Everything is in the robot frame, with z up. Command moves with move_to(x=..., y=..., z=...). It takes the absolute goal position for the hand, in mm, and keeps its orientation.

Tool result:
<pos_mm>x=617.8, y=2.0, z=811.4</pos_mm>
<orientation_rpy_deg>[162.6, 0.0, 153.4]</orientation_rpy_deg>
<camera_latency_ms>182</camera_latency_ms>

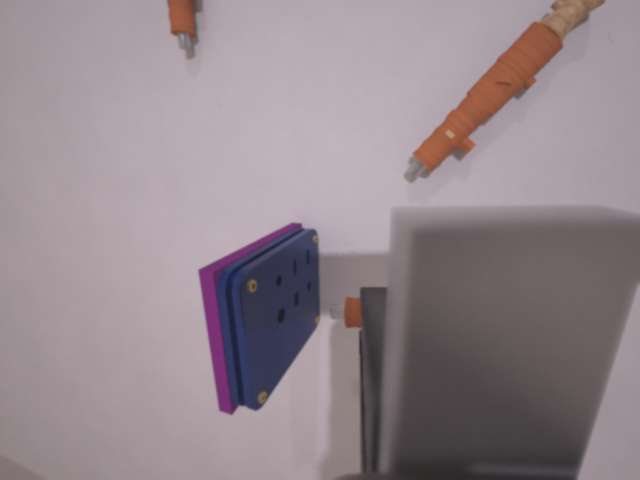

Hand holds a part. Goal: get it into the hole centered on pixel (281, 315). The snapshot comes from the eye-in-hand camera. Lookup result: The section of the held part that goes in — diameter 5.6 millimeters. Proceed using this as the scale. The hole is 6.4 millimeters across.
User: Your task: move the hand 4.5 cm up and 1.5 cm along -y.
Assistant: move_to(x=617.8, y=-13.0, z=856.4)
